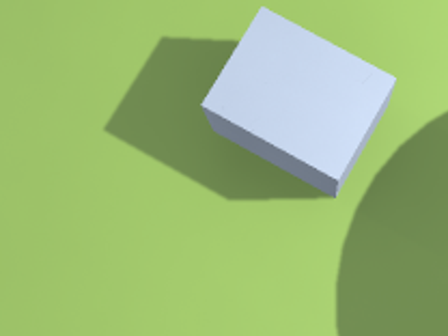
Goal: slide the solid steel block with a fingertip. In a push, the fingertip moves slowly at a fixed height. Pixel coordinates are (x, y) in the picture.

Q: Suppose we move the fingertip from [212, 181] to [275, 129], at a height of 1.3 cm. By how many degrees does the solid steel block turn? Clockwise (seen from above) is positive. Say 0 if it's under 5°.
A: 0
